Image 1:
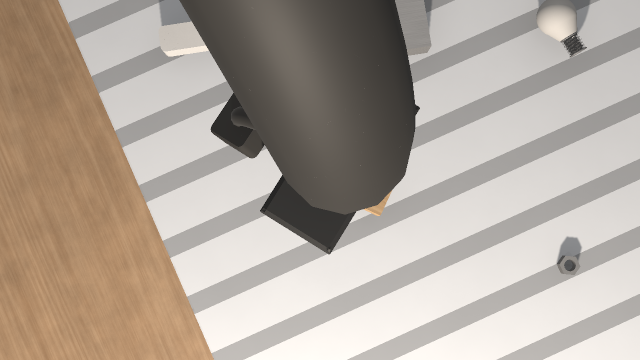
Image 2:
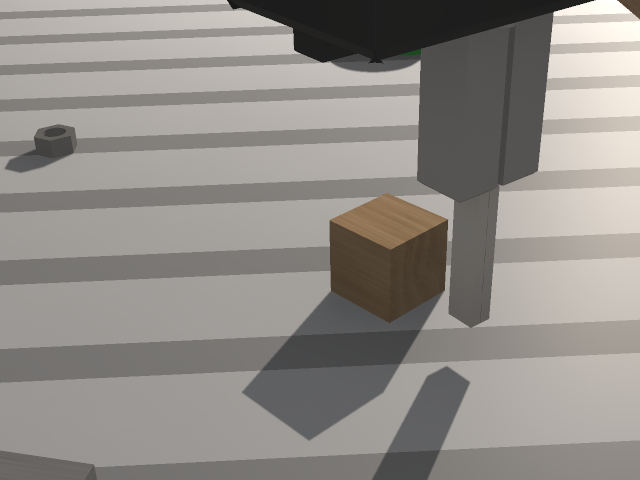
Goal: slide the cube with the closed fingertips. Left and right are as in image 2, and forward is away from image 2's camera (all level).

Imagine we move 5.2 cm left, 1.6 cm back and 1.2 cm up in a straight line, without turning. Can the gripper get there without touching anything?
Yes.
